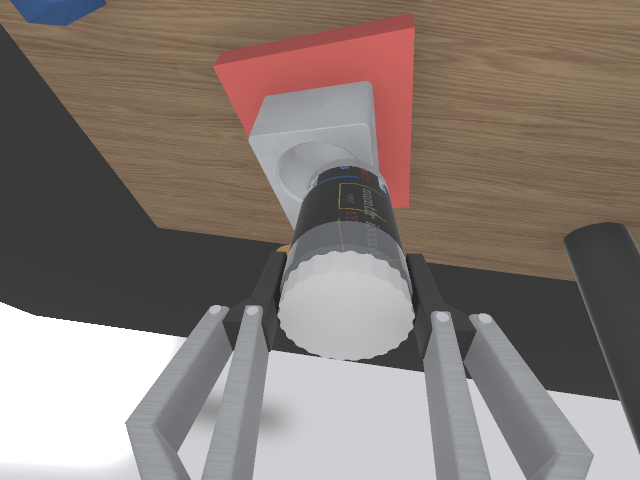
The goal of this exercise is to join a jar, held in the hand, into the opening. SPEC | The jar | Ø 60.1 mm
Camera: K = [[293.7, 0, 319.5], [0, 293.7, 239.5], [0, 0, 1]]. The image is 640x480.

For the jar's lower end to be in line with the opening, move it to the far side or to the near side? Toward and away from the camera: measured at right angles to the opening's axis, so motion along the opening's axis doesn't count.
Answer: far side

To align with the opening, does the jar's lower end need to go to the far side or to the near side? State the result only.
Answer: far side

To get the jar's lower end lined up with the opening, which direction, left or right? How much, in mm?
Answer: left, 20.7 mm

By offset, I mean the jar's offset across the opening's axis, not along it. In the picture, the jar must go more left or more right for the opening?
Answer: More left

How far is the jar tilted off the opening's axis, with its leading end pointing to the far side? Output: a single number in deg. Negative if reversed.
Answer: 22

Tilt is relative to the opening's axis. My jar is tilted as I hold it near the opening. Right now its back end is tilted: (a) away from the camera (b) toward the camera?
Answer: b

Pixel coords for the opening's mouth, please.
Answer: x=321, y=179

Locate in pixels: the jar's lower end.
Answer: x=346, y=197

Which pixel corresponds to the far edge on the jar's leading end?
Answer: x=340, y=229

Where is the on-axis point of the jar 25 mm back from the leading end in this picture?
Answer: x=345, y=215

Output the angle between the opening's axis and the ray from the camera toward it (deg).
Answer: 46°

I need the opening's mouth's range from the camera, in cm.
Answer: 23.5 cm

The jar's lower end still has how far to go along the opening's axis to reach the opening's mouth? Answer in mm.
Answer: 20.1 mm

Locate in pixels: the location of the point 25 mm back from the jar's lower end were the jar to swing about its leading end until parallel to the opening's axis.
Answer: x=343, y=225

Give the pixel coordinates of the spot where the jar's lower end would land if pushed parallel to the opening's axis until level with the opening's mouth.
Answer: x=348, y=177

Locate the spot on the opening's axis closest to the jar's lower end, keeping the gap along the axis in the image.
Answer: x=317, y=199

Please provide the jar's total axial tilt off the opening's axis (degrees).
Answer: 22°
